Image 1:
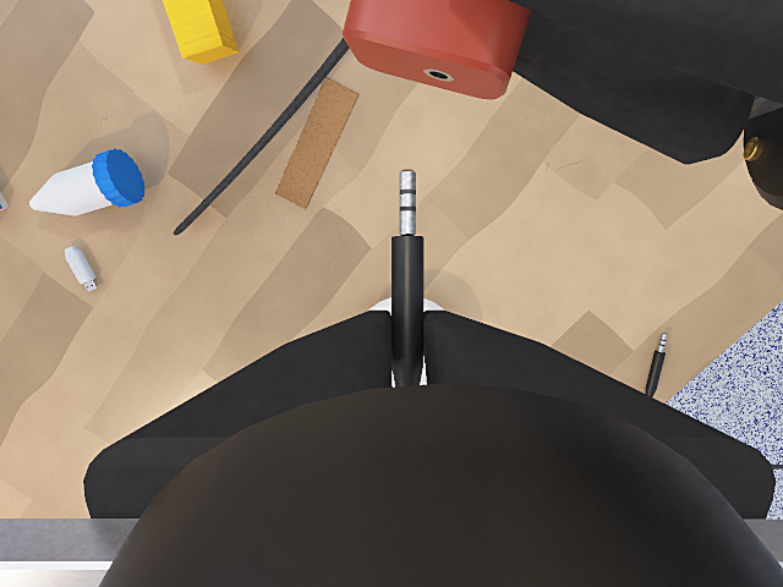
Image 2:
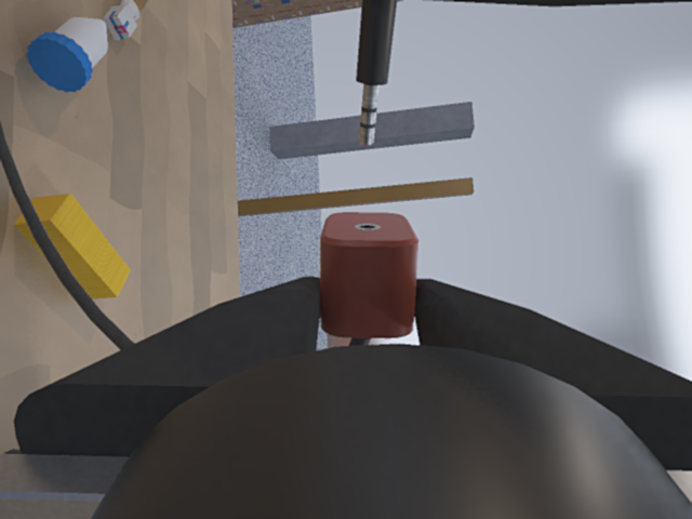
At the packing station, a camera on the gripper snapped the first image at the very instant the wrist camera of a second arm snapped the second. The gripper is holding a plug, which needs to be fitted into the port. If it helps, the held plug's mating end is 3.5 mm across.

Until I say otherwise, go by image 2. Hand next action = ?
Swing the plug's tail end 4 deg to the left and 17 deg away from the viewer, pivoting on its tip. Move the plug 0.9 mm to the right and 0.8 mm toward the viewer. Then slide it straight in.
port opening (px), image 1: x=438, y=75
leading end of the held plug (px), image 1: x=407, y=170
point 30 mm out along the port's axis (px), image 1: x=397, y=218
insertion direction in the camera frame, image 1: [0.28, -0.95, -0.16]
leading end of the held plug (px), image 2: x=365, y=144
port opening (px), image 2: x=367, y=227
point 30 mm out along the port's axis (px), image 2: x=370, y=97
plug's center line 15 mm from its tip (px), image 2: x=372, y=76
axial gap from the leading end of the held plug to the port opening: 19.7 mm
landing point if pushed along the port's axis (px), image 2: x=363, y=226
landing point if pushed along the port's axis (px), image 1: x=435, y=75
